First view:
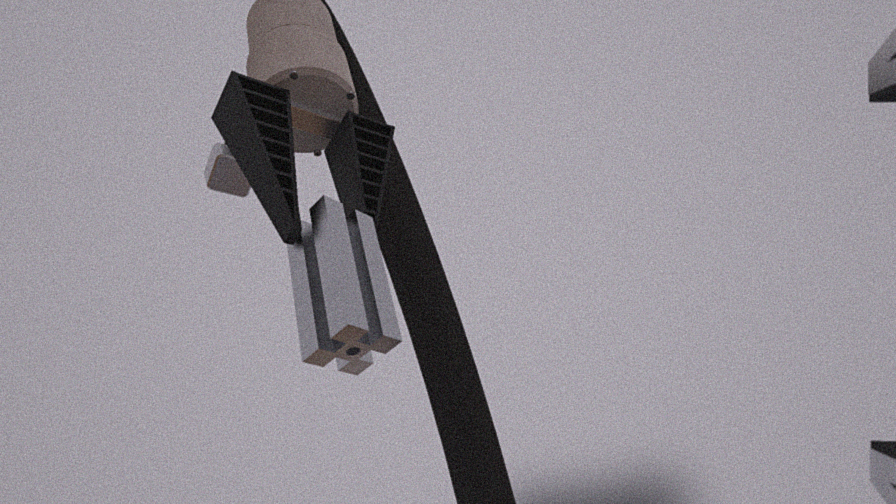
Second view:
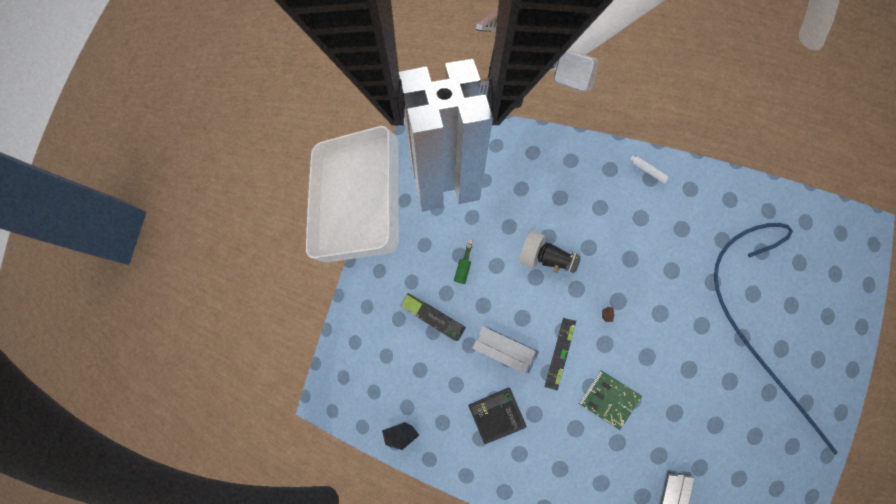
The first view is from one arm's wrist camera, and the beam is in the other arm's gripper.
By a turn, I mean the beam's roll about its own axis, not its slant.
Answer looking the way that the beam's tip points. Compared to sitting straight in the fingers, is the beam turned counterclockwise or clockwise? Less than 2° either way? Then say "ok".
Counterclockwise
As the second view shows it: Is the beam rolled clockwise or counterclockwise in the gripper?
Counterclockwise
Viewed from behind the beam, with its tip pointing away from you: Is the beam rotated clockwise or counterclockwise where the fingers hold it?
Counterclockwise
